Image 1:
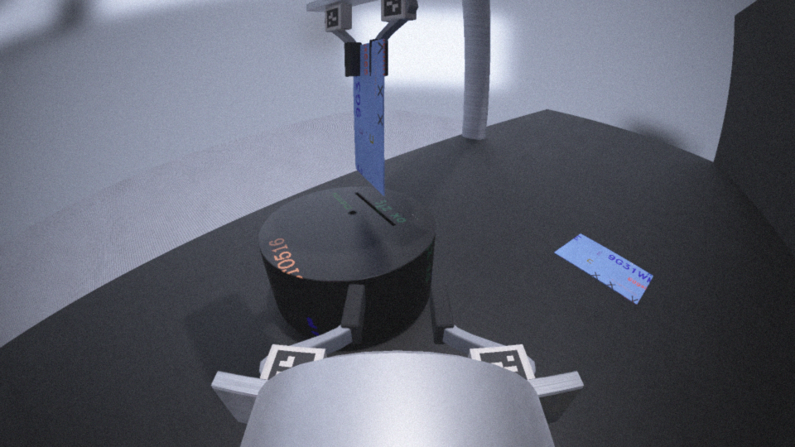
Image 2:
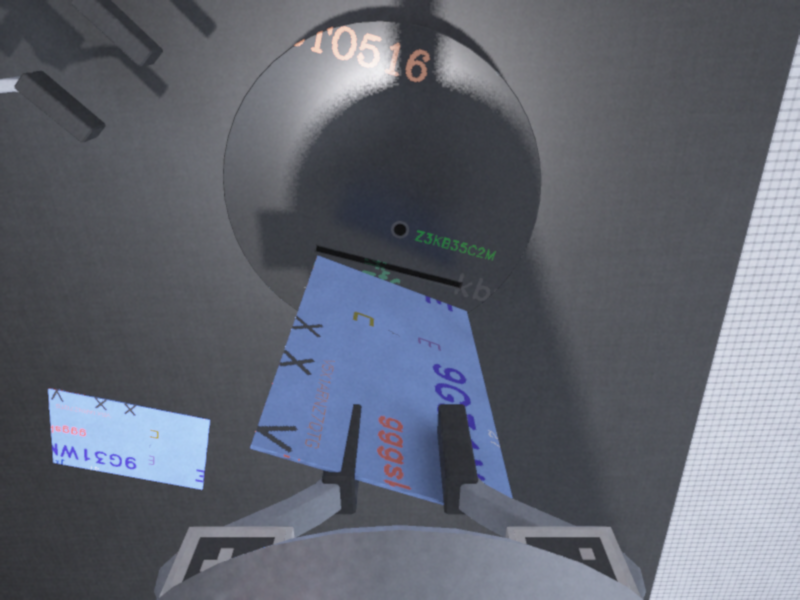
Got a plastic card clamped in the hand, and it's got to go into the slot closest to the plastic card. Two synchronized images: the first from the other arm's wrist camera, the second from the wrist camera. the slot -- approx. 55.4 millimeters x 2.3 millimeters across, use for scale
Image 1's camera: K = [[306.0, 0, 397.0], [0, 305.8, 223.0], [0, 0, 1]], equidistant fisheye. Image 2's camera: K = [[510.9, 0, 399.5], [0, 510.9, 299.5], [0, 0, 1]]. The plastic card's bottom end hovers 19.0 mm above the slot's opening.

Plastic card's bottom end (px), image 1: [368, 180]
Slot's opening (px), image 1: [373, 207]
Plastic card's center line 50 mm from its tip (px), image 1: [366, 102]
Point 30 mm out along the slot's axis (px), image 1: [371, 164]
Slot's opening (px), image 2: [389, 267]
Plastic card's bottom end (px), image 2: [393, 285]
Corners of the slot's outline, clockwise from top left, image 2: [316, 246], [460, 283], [459, 288], [315, 251]
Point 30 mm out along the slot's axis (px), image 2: [386, 304]
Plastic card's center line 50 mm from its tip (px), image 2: [392, 373]
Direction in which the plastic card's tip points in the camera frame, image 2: [0.00, -0.47, 0.88]
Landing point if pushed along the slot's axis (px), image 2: [394, 263]
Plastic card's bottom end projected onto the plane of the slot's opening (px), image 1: [369, 206]

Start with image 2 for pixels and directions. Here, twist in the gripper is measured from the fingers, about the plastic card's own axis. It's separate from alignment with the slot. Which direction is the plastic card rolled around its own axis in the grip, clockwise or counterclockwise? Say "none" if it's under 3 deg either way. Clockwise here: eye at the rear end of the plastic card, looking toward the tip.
Clockwise

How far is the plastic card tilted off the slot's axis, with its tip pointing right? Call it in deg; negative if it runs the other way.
-1

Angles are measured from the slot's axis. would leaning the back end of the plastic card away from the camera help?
no

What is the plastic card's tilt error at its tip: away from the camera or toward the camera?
The tip is off by 2° toward the camera.

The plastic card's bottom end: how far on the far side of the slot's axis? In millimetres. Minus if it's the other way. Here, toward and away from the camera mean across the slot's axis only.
-2

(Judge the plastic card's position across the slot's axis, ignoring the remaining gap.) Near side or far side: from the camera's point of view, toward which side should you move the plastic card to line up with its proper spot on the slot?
Far side

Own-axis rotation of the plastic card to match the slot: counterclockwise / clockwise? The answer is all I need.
Counterclockwise

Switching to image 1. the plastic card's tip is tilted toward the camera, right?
yes

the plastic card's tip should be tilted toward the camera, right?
no
